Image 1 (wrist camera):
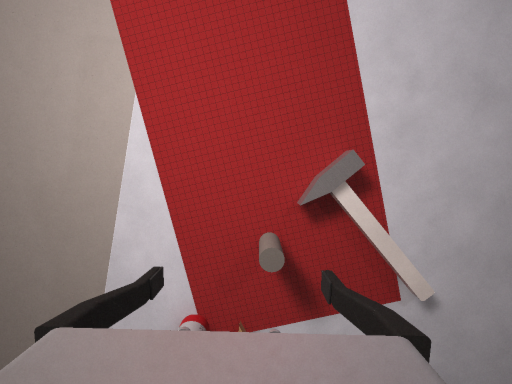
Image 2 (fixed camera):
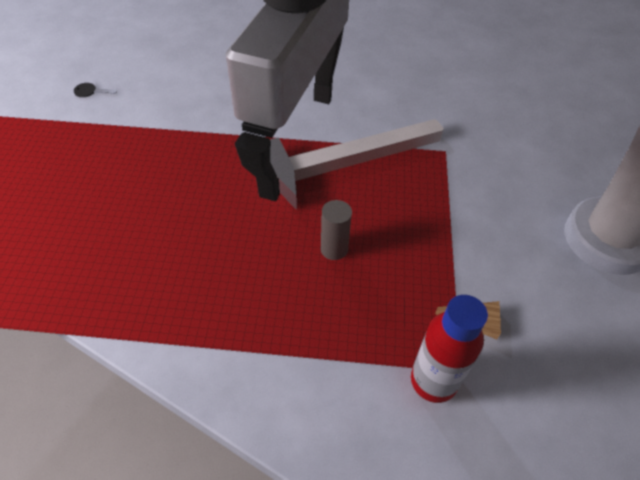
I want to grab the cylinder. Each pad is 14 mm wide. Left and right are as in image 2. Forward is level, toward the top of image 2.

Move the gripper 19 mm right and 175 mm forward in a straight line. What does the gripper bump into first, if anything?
Nothing
